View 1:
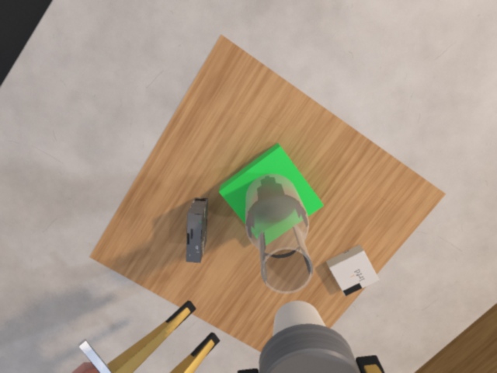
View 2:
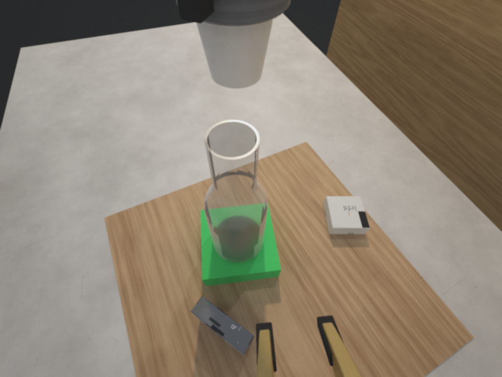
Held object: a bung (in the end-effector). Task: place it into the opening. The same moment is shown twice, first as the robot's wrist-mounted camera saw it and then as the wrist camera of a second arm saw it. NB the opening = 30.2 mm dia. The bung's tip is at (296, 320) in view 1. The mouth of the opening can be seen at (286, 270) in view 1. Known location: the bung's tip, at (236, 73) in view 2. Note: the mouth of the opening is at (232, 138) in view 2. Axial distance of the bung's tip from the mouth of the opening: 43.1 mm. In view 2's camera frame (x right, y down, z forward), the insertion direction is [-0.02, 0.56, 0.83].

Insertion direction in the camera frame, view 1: [0.00, -0.27, 0.96]
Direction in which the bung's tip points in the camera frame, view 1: [0.00, -0.27, 0.96]
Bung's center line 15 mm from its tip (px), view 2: (235, 39)
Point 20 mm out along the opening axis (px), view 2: (230, 111)
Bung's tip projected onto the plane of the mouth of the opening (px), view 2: (238, 140)
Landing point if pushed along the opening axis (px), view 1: (287, 276)
